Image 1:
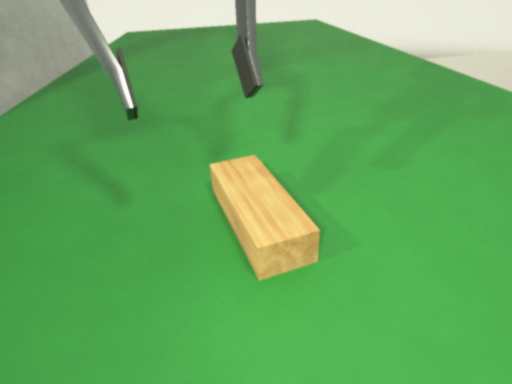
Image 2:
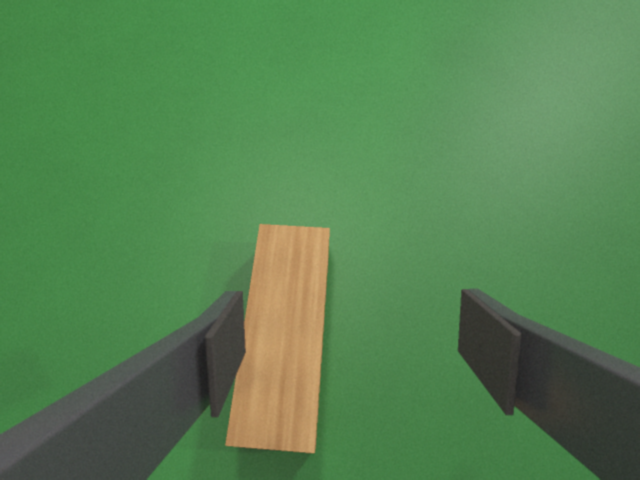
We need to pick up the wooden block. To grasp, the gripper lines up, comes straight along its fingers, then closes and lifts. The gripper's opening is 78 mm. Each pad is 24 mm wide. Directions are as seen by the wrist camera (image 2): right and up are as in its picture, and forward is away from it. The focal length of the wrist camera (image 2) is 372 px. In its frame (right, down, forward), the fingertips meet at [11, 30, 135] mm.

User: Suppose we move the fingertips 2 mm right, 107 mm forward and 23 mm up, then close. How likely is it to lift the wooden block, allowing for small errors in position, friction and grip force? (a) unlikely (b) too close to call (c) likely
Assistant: a

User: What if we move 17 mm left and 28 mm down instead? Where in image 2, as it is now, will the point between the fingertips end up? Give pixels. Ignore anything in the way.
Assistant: [304, 398]

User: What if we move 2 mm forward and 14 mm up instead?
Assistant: [351, 282]

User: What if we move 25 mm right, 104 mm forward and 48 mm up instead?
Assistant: [377, 211]

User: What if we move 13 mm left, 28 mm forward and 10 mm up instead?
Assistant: [317, 284]
